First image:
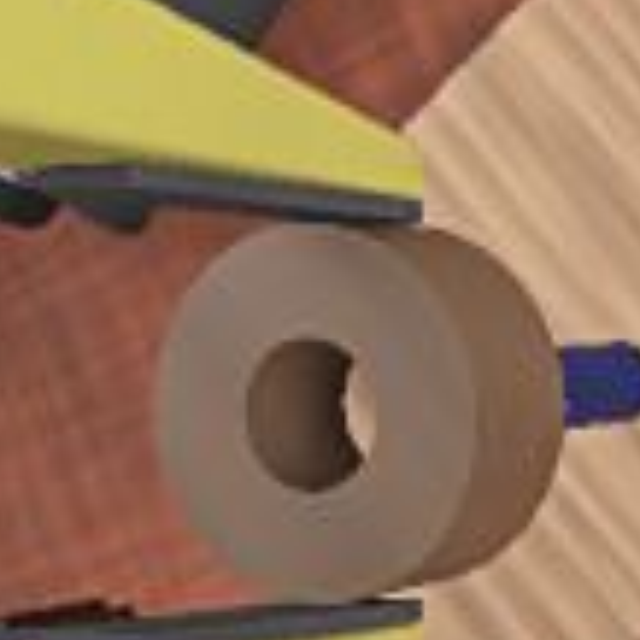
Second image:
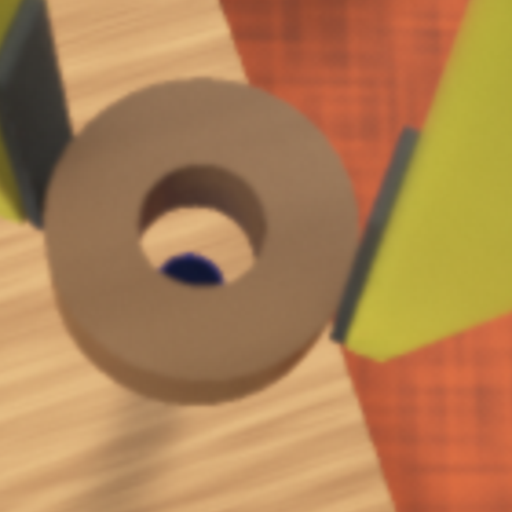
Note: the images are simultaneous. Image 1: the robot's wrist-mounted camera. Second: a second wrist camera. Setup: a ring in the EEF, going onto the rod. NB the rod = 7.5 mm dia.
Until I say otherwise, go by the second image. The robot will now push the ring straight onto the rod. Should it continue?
Yes. It's lined up and straight, so slide it straight on.

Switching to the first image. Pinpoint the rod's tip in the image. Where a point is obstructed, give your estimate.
(442, 400)

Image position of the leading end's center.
(406, 404)

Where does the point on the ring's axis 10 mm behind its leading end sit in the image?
(338, 411)

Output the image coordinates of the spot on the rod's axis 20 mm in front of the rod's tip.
(307, 414)

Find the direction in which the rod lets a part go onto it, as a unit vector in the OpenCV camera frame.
[0.51, -0.06, 0.86]

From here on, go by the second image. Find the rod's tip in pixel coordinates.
(189, 287)

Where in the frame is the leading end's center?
(194, 264)

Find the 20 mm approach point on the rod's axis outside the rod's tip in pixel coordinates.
(199, 234)

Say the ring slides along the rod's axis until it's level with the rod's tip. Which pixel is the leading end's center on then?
(191, 280)

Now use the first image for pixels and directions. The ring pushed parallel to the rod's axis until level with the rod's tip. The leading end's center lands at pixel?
(449, 400)
